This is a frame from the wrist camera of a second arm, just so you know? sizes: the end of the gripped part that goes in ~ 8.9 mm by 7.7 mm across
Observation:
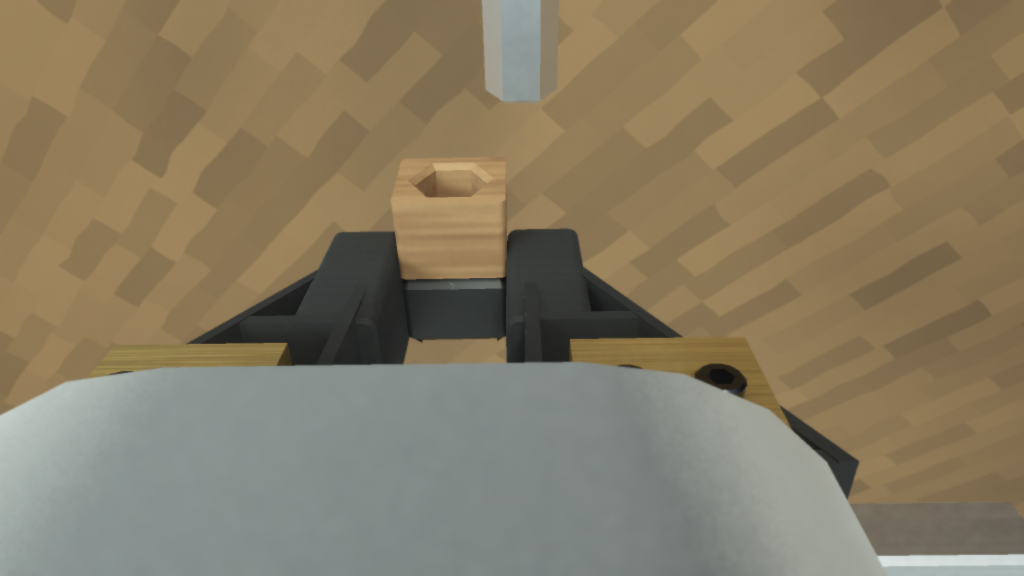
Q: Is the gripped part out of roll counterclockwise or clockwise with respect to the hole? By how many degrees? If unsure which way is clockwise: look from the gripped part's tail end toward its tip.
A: clockwise, 1°
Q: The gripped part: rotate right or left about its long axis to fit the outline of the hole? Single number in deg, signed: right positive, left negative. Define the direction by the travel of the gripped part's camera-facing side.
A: 1
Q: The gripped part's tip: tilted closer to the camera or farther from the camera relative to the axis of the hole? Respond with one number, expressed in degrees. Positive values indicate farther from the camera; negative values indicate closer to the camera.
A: 0
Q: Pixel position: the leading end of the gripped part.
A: (521, 93)
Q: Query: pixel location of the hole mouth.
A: (450, 179)
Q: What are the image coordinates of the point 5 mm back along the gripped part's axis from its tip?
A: (520, 52)
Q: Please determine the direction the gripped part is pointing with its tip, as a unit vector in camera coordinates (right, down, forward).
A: [0.02, 0.81, 0.59]
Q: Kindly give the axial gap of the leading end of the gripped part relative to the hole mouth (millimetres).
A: 12 mm
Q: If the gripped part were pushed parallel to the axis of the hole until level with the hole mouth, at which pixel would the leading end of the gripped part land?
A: (522, 176)
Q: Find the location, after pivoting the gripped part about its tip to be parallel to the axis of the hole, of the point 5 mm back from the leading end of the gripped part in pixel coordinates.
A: (520, 52)
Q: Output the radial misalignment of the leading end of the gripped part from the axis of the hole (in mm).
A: 10 mm
